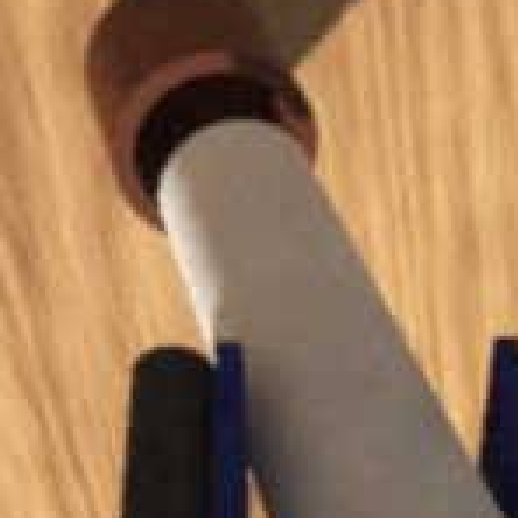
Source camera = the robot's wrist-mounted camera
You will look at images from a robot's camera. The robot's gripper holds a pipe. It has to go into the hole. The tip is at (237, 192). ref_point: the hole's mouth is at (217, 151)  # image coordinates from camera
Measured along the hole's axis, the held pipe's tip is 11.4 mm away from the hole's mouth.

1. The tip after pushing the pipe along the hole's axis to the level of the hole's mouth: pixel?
(216, 146)
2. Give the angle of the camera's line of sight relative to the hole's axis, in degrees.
27.6°
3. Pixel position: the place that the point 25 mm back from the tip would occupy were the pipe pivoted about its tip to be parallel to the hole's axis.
(293, 314)
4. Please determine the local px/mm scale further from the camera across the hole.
8.1
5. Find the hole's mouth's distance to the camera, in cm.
16.5 cm
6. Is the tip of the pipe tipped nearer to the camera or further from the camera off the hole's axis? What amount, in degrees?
Nearer, 0.2°
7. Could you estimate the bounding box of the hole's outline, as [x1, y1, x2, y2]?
[133, 72, 298, 224]
